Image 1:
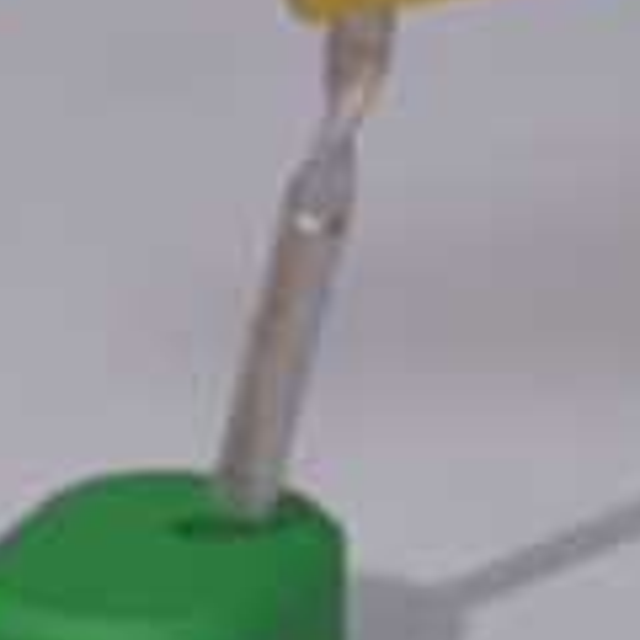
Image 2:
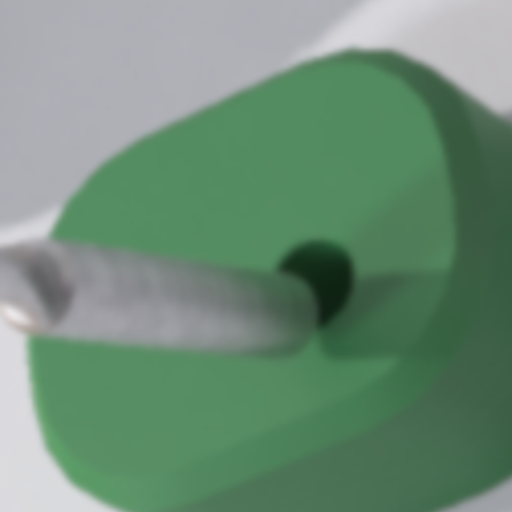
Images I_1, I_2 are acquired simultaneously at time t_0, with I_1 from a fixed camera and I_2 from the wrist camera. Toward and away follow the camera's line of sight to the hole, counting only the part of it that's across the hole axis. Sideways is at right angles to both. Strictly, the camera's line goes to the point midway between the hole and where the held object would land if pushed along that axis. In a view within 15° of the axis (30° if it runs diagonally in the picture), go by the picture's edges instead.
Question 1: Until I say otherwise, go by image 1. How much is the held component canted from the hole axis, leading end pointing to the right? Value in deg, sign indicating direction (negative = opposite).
-13

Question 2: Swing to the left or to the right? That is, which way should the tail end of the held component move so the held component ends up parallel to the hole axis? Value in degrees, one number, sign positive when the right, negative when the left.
-13

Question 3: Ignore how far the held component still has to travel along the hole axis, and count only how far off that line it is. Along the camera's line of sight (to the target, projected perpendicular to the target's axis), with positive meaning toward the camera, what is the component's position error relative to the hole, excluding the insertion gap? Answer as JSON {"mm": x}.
{"mm": 2}

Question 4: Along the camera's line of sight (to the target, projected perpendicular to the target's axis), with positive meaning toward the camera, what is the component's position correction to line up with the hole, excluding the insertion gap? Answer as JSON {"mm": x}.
{"mm": -2}

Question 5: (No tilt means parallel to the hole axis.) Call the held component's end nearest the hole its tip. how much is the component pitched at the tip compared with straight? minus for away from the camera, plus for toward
-7°

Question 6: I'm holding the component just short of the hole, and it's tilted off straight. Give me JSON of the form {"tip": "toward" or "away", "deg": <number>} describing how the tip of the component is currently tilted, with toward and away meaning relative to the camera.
{"tip": "away", "deg": 7}

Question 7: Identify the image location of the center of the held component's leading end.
[239, 508]

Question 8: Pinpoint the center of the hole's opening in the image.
[212, 526]

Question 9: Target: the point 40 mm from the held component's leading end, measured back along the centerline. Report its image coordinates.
[361, 35]

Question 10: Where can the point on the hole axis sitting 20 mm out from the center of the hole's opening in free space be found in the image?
[209, 278]

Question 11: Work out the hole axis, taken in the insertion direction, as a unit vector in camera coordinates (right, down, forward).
[0.09, 0.92, 0.39]

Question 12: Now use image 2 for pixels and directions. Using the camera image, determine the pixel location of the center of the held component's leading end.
[284, 317]

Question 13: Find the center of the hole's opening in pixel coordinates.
[311, 284]

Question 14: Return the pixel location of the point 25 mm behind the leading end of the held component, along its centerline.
[36, 286]

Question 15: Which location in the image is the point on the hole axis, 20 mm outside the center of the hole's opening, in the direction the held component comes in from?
[111, 166]

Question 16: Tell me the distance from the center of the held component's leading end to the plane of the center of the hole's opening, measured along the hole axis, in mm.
2 mm

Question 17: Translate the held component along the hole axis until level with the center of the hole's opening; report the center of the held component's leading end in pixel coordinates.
[304, 329]

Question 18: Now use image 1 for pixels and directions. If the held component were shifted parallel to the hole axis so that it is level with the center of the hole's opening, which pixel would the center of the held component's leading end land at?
[239, 535]
